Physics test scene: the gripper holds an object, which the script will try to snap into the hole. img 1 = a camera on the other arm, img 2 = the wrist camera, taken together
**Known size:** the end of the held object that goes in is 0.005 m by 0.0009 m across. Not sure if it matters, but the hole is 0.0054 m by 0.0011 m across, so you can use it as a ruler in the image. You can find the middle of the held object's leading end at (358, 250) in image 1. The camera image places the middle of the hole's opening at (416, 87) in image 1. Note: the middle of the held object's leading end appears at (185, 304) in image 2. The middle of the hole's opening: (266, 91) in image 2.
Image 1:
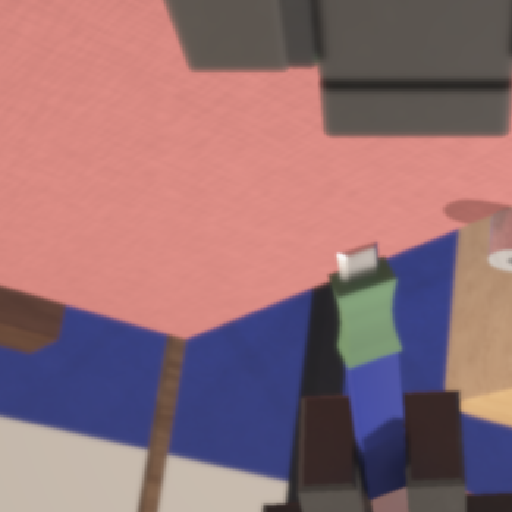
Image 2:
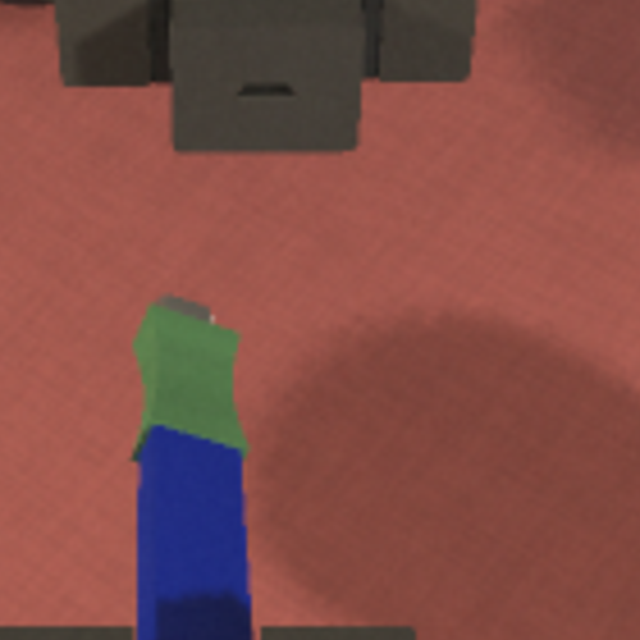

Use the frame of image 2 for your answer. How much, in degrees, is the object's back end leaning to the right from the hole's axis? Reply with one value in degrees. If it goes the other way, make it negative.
2
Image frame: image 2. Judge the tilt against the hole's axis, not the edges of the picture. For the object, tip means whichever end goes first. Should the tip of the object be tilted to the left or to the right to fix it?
The tip should be tilted to the right.
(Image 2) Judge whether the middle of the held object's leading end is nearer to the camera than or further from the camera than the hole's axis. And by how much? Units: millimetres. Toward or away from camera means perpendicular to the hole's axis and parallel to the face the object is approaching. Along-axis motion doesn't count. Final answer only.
further, 3 mm
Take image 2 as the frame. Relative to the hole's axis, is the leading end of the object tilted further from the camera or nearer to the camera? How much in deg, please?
further, 4 deg
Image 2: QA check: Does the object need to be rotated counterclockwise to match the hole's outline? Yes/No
Yes
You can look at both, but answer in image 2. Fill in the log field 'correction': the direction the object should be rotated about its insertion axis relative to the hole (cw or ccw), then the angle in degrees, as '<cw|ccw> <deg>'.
ccw 22
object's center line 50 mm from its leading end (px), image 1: (383, 468)
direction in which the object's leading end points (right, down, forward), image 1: [-0.04, -0.61, -0.79]
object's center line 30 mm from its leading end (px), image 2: (192, 554)
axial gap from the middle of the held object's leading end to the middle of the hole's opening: 29 mm
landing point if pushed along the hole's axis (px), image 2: (192, 117)
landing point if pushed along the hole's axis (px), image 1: (346, 68)
